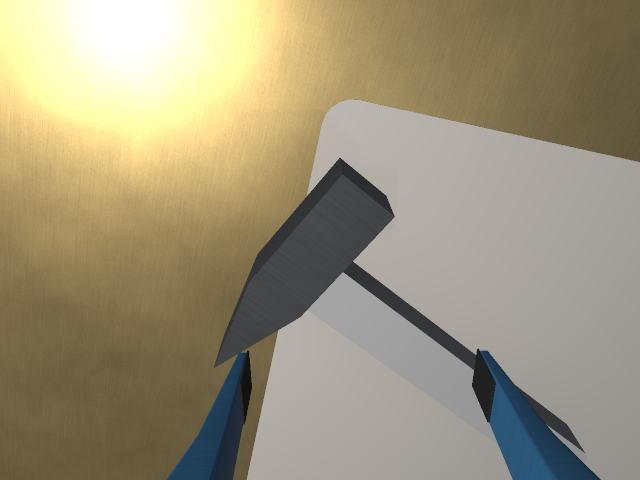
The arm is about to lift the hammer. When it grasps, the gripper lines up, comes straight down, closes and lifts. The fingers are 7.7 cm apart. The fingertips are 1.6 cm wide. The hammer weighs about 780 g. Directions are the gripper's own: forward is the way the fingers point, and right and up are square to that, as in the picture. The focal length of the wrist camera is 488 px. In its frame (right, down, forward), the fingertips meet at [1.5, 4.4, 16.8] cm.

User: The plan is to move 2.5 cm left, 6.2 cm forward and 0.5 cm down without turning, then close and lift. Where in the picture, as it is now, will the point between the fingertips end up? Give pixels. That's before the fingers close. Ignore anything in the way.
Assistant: [296, 293]

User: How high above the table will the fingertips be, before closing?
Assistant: 3.7 cm

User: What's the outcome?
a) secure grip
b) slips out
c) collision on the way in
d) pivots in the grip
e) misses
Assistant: e

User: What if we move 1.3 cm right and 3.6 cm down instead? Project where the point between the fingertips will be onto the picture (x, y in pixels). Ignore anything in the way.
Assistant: [396, 446]

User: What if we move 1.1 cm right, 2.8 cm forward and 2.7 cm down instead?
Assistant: [382, 379]

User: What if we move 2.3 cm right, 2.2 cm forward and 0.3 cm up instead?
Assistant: [419, 324]

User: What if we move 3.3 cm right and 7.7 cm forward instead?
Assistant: [417, 268]

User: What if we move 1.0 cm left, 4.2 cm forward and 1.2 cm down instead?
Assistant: [330, 328]

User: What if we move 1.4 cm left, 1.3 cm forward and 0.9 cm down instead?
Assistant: [322, 365]

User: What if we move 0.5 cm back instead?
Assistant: [363, 378]

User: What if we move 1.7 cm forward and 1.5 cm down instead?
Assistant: [357, 372]
